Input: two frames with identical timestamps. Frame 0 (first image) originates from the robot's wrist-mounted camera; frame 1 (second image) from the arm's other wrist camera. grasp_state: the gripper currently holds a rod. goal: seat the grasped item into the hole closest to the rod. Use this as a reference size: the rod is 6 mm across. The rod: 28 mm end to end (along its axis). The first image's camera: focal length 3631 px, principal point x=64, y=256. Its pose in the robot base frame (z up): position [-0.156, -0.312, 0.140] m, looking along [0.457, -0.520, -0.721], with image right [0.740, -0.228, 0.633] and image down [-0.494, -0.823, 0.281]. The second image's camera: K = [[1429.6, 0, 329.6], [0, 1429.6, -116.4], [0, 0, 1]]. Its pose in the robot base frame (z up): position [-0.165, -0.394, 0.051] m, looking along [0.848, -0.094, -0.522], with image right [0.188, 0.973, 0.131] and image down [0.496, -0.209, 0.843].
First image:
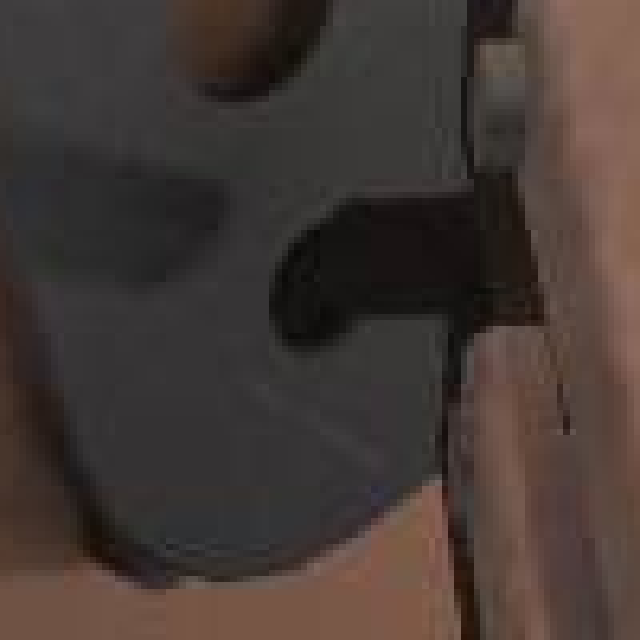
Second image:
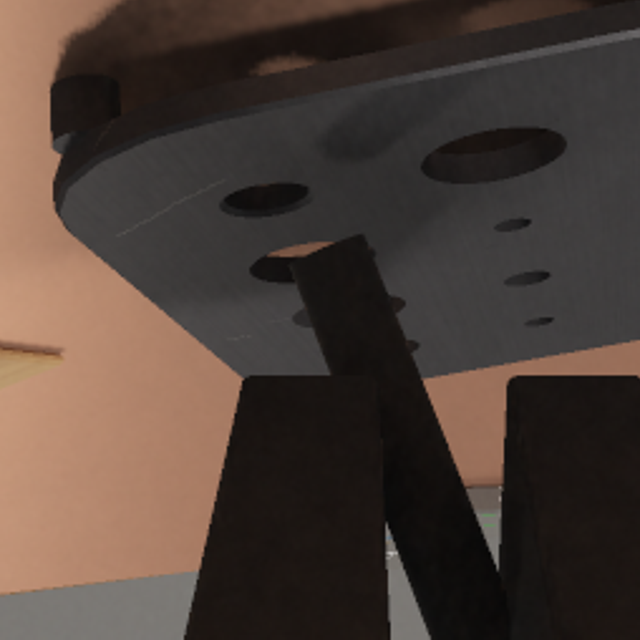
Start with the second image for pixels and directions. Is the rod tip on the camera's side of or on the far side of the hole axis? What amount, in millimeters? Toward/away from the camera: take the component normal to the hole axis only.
Camera's side, 1.8 mm
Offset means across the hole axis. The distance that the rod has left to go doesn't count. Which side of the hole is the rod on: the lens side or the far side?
the lens side
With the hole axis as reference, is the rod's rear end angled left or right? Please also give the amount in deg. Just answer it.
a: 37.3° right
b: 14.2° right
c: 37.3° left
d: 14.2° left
b
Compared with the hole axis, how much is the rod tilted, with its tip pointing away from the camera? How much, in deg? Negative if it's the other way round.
-12.7
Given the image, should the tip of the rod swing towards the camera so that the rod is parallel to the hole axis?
No
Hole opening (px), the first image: x=322, y=288
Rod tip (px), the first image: x=358, y=258
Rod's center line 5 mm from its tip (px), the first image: x=439, y=255
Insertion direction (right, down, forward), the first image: [-0.63, -0.28, 0.72]
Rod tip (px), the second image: x=326, y=249
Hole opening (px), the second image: x=267, y=200
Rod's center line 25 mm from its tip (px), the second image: x=461, y=597
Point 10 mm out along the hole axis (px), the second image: x=282, y=332
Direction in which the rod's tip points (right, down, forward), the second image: [-0.37, -0.88, 0.30]
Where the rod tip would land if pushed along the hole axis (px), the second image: x=318, y=185
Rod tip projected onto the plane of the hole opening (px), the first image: x=291, y=231
